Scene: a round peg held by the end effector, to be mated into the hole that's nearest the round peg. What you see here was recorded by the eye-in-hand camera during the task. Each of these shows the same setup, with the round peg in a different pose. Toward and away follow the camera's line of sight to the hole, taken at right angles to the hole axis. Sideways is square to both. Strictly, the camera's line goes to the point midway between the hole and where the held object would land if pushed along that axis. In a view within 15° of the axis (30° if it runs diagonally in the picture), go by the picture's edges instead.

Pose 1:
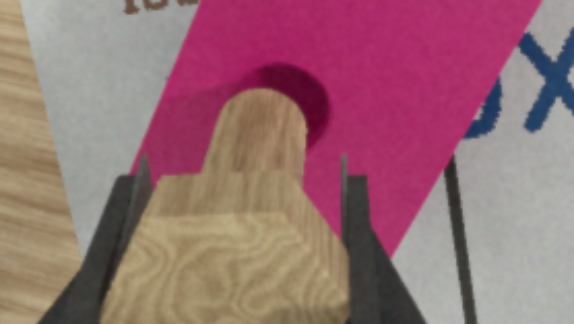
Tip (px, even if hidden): [262, 128]

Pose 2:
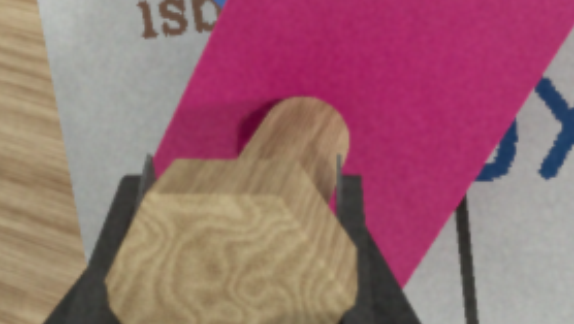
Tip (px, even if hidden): [305, 137]

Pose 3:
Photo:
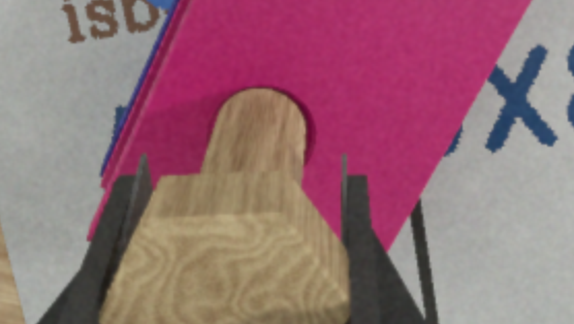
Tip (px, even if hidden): [261, 128]

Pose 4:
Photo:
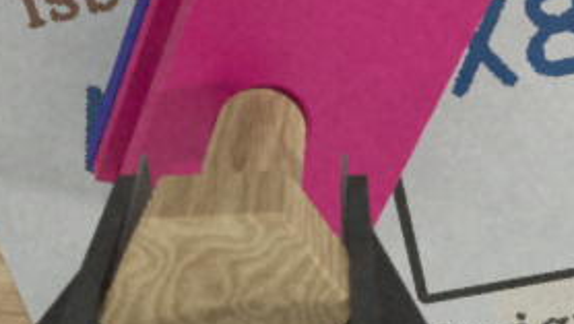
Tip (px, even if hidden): [261, 128]

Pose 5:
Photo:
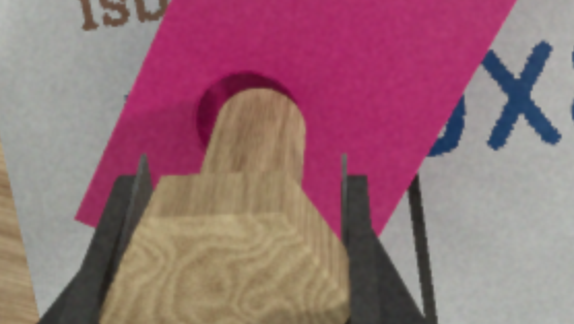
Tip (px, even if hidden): [261, 128]

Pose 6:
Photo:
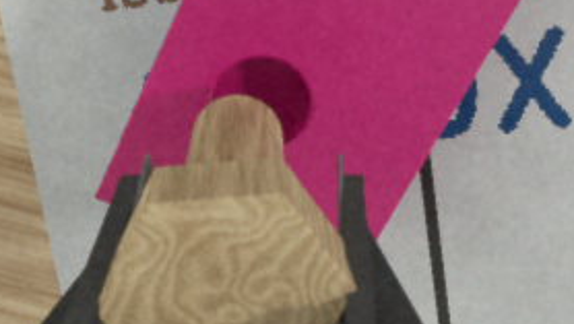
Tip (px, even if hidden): [237, 136]

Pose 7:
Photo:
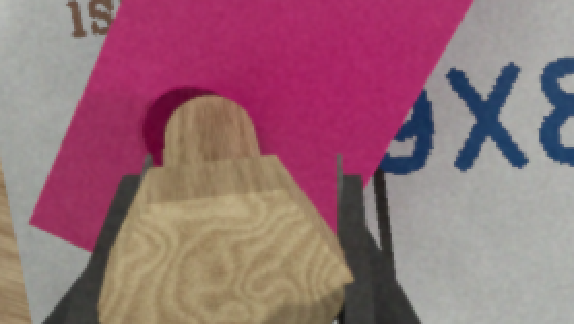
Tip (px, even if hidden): [210, 136]

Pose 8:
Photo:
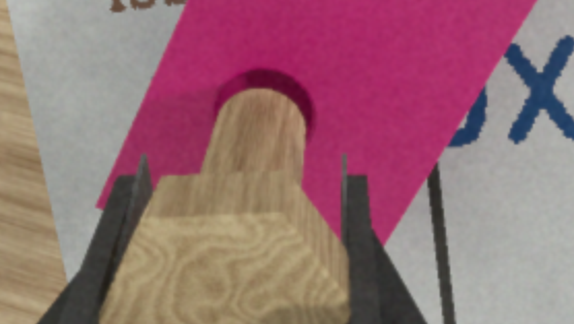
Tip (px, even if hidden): [261, 128]
